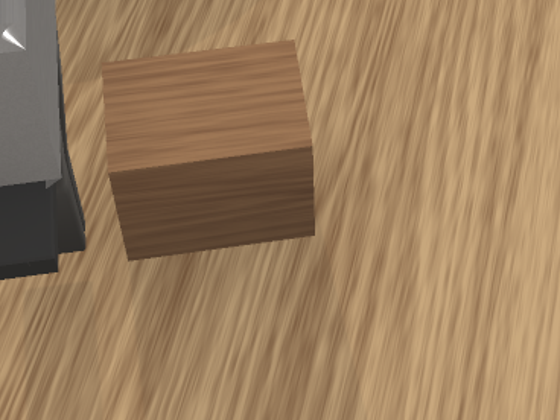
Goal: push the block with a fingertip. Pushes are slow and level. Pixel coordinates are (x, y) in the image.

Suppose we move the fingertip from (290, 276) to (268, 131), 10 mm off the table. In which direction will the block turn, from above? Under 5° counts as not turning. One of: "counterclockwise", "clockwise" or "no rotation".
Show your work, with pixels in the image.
In the image, it goes mostly up.
The center of mass is at (210, 151). Projected to the push's height, it's at (213, 172).
The push's line passes right of the center of mass.
Pushing up, right of the center of mass, turns it counterclockwise.
Answer: counterclockwise
